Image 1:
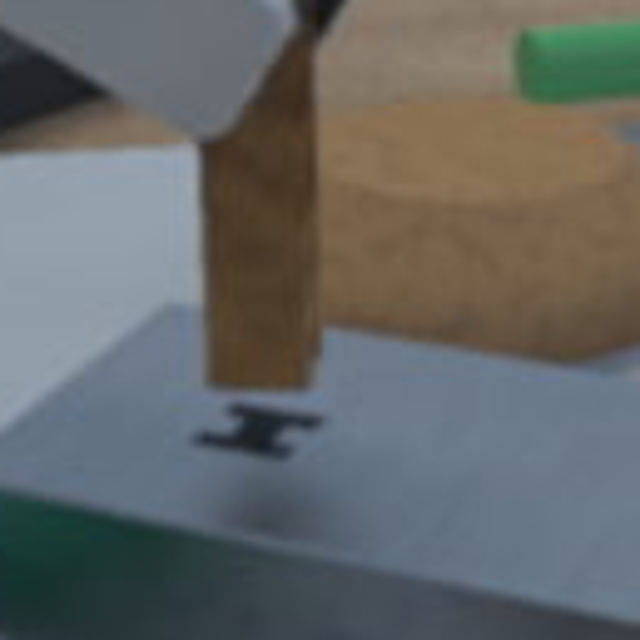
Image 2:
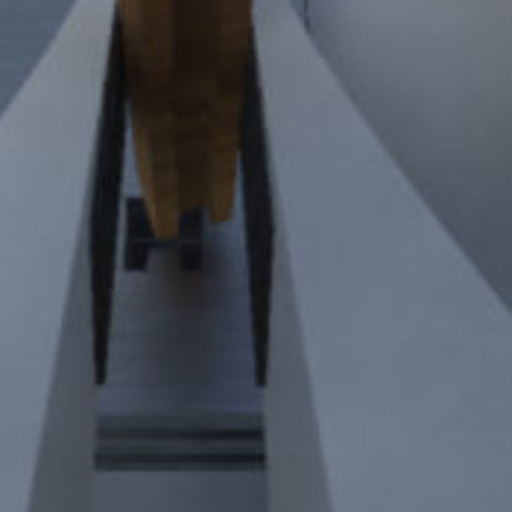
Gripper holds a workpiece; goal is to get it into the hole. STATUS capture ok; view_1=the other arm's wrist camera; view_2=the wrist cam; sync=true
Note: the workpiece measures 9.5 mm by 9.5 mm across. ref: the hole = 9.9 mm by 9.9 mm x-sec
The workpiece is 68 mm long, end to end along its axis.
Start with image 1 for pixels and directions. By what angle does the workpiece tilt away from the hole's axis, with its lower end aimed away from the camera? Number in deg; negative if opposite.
-0.8
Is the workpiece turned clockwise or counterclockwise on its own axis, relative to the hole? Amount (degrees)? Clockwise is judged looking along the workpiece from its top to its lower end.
counterclockwise, 17.1°
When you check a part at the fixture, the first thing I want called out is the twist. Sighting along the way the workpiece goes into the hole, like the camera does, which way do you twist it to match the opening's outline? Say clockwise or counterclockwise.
clockwise
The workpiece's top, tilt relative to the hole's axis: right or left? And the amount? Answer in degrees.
left, 1.0°
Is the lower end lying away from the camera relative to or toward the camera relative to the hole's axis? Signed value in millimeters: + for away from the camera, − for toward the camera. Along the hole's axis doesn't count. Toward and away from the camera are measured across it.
-3.1
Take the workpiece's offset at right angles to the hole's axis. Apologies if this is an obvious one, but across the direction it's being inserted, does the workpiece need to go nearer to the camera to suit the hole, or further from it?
further
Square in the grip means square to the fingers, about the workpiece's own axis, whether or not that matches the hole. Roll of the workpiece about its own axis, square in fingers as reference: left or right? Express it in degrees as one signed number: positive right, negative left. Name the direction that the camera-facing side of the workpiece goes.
17.1
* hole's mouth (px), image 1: (257, 429)
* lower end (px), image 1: (266, 372)
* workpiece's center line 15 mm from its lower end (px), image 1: (261, 220)
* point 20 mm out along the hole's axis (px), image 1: (254, 231)
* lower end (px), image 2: (183, 196)
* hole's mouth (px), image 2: (164, 233)
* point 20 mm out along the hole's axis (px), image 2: (161, 170)
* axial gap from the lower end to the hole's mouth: 7.2 mm
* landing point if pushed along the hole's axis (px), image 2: (183, 217)
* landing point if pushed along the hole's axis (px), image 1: (267, 443)
